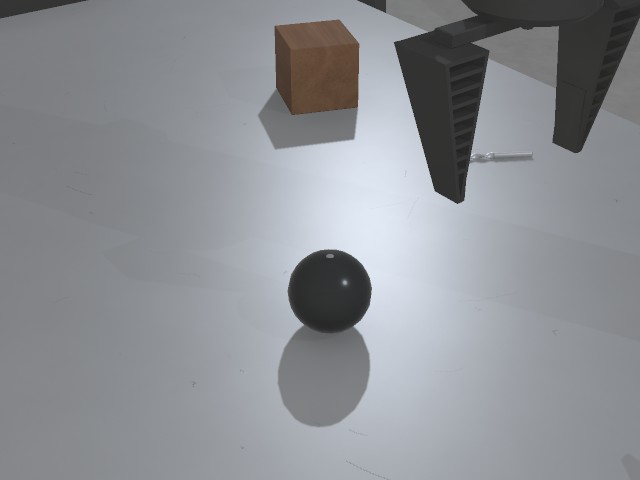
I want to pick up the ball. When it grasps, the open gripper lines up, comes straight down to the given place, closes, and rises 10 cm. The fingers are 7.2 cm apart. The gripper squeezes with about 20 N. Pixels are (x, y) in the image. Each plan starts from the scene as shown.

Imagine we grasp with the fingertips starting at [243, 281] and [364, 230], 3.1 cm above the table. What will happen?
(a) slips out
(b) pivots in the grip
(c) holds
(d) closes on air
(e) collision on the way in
a

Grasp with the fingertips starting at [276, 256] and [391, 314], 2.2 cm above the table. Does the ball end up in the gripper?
Yes
